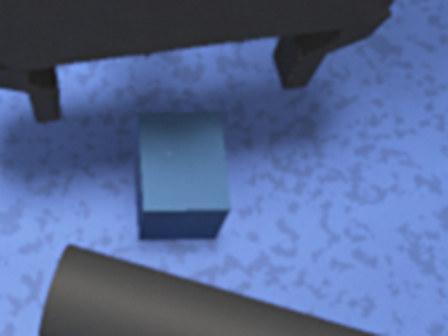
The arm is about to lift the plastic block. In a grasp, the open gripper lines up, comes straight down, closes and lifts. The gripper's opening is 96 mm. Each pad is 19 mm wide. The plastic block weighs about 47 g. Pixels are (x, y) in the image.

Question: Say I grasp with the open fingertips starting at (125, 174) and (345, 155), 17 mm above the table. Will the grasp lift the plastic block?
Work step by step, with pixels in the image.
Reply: Way in: clear.
The fingers overlap it by 16 mm from their tips.
Width at the pads: 34 mm
Once gripped, the pads press on it head-on.
Weight: about 47 g
Center of mass: (178, 177), 3 mm horizontally from the middle of where it's gripped
The pads can hold that.
Answer: Yes
